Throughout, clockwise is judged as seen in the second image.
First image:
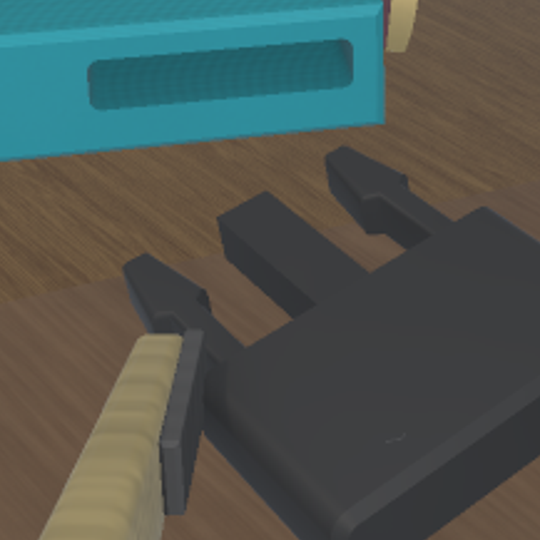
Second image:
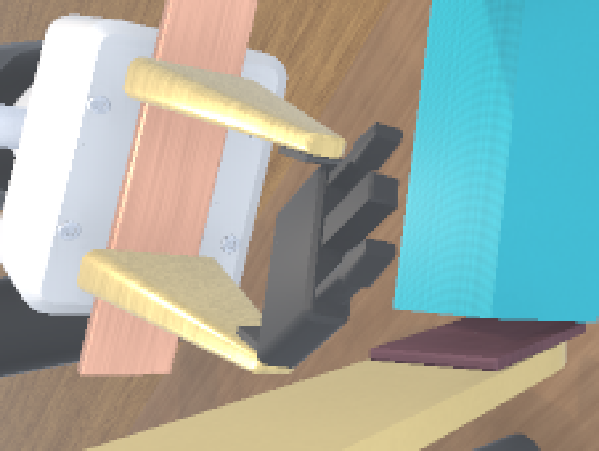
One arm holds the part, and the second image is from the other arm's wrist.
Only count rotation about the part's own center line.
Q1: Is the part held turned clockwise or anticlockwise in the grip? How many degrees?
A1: 8.5 degrees clockwise
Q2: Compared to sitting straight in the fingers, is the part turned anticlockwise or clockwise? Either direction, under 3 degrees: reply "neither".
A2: clockwise
